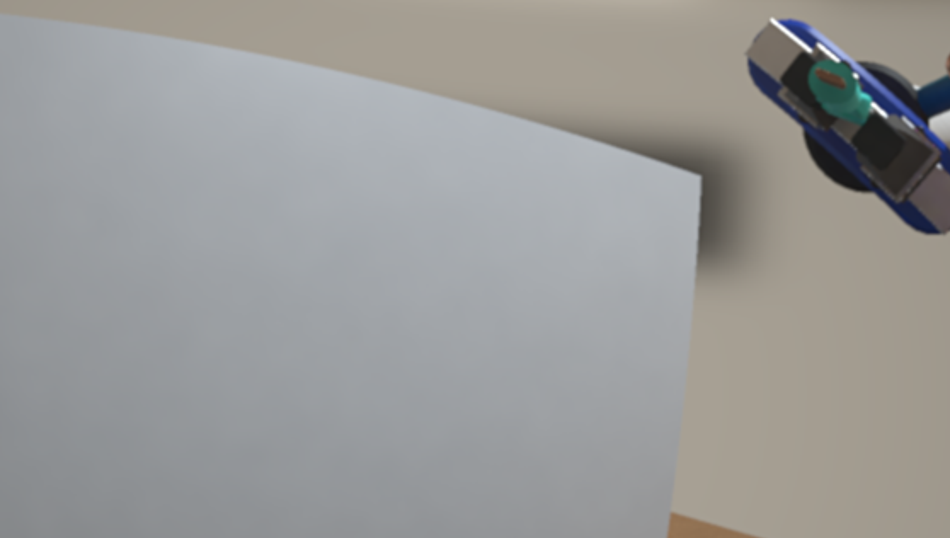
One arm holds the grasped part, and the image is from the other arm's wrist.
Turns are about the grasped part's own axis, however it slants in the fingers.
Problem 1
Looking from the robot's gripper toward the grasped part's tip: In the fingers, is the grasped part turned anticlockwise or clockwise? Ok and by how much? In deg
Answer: clockwise, 20°
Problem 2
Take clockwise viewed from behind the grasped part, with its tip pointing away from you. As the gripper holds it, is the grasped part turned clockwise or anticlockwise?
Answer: clockwise
